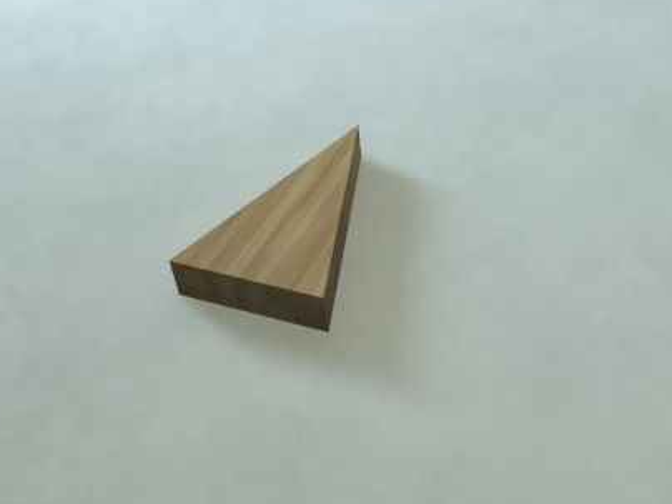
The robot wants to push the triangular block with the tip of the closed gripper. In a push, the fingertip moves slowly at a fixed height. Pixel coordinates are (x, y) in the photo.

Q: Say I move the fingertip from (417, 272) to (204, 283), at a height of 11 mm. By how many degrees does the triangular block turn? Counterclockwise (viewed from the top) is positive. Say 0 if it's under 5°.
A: -54

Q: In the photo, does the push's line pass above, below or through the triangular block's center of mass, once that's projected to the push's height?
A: Below it

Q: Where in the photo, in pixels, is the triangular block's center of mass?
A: (291, 236)

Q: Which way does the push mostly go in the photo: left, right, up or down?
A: left
